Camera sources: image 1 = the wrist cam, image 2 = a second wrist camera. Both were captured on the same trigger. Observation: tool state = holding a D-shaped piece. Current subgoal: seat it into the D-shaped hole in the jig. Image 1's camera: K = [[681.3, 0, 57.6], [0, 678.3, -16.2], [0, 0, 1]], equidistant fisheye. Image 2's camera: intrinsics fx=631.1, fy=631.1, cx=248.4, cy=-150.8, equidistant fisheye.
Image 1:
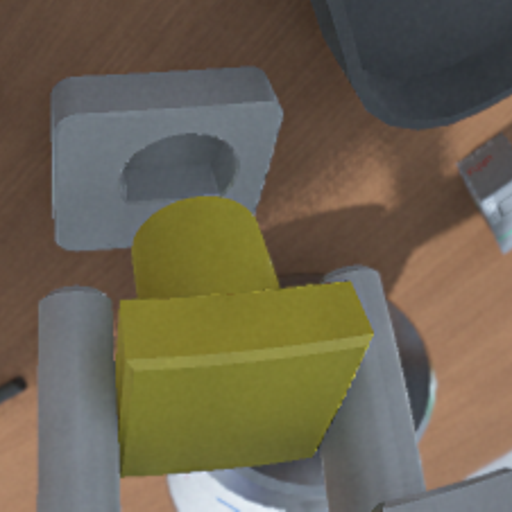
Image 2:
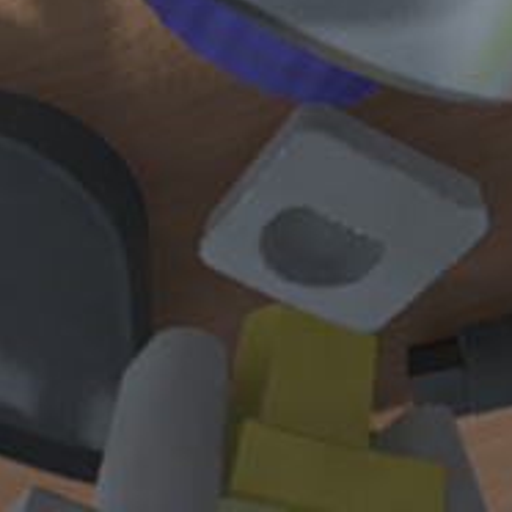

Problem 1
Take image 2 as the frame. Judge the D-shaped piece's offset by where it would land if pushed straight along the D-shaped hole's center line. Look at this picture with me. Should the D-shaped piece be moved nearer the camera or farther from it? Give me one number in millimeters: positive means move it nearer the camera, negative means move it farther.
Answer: +4 mm
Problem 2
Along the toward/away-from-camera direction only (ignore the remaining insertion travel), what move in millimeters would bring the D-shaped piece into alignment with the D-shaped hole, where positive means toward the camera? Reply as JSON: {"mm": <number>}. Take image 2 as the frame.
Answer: {"mm": 4}
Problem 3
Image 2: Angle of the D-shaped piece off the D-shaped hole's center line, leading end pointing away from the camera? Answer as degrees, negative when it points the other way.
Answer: -10
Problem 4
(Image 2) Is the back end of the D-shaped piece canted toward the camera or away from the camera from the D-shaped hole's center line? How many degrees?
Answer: away, 10 degrees
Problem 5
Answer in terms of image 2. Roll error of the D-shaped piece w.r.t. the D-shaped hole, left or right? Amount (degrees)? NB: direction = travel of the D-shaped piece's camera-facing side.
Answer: 0 degrees
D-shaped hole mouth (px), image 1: x=179, y=177
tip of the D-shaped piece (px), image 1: x=196, y=244
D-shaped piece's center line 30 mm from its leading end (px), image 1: x=228, y=389
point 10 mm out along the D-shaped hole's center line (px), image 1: x=190, y=217
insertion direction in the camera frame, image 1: [-0.06, -0.52, 0.85]
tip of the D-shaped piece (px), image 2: x=309, y=334
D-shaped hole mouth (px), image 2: x=321, y=248
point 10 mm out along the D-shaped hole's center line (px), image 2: x=318, y=285
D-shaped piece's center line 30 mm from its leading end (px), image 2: x=282, y=497
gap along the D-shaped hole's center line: 19 mm
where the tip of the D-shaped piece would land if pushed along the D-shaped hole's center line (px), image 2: x=316, y=261
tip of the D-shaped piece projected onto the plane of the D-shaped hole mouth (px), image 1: x=175, y=165
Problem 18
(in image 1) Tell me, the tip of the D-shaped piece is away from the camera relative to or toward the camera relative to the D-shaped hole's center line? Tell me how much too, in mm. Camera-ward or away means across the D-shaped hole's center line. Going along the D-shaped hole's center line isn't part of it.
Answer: toward, 4 mm
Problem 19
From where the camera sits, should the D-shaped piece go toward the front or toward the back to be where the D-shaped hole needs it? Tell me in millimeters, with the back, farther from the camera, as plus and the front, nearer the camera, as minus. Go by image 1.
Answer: +4 mm
